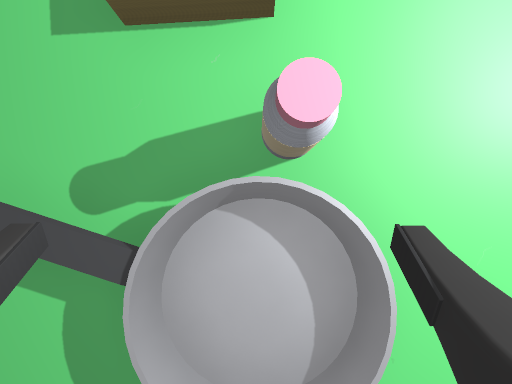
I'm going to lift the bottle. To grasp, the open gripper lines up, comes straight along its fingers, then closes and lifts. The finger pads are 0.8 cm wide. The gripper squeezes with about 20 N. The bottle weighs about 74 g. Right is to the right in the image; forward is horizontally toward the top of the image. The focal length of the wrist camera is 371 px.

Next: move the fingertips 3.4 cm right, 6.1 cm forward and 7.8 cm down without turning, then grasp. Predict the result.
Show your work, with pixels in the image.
Open fingertips: (211, 89) and (403, 89)
Their height above the table: 8.5 cm
Way in: clear.
The fingers overlap it by 2.2 cm from their tips.
Width at the pads: 2.8 cm
Once gripped, the pads press on it about 15° from head-on.
Weight: about 74 g
Center of mass: (295, 117)
The pads can hold that.
Answer: It's held firmly, and lifts cleanly.
